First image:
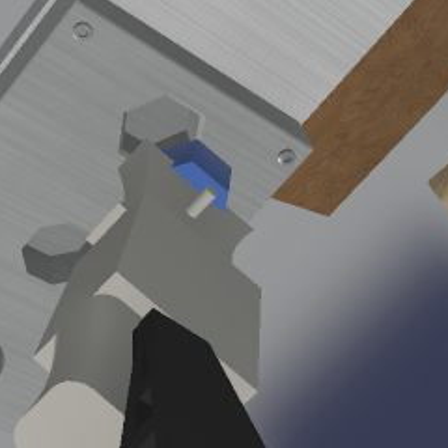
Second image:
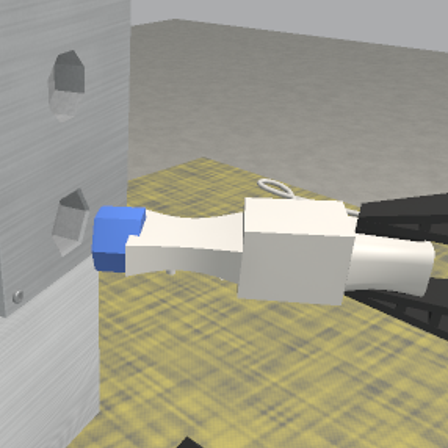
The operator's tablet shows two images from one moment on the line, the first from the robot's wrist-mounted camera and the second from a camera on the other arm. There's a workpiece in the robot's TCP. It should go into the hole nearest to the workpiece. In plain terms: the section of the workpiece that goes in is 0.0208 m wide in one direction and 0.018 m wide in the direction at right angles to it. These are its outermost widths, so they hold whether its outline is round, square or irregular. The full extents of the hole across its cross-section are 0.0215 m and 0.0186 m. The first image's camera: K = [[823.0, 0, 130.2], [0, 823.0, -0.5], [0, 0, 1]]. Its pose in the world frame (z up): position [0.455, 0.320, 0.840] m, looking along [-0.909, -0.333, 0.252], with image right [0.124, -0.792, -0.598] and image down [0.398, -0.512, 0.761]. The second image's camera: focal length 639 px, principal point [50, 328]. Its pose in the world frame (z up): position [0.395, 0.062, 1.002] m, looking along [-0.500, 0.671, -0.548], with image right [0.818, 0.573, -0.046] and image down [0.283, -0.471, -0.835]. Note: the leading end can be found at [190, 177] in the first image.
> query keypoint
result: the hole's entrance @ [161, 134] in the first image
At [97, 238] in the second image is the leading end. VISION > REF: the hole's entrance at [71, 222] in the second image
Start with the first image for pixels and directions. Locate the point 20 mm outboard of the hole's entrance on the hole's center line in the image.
[175, 182]
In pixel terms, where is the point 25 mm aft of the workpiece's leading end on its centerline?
[178, 227]
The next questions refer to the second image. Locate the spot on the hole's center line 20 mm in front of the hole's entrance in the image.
[123, 235]
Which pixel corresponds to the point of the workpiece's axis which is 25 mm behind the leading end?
[176, 242]
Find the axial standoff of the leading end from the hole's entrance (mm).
14.0
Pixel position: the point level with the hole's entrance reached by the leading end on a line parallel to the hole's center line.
[61, 229]
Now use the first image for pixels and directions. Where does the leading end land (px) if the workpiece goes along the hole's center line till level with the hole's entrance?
[179, 144]
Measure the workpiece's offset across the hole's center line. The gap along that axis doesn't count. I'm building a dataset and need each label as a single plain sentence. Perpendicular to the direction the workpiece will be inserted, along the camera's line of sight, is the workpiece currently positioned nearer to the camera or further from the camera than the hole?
It is positioned further from the camera.
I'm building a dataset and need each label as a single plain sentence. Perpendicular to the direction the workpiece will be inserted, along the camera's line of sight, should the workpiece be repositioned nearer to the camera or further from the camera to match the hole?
It should be repositioned nearer to the camera.
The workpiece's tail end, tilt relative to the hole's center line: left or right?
left
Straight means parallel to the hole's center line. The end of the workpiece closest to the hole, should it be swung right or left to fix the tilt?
It should be swung left.
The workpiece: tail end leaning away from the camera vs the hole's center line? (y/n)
no
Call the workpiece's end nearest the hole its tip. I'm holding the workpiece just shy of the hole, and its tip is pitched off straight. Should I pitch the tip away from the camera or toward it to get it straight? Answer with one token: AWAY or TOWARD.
TOWARD
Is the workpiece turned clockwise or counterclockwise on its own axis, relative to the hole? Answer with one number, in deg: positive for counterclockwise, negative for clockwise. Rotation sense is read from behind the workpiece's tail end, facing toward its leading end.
-2
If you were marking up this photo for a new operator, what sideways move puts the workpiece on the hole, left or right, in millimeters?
Left, 3.7 mm
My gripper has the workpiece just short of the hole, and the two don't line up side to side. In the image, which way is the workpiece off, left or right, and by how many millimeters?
Right, 3.7 mm
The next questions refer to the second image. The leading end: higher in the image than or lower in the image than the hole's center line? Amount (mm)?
2.9 mm lower
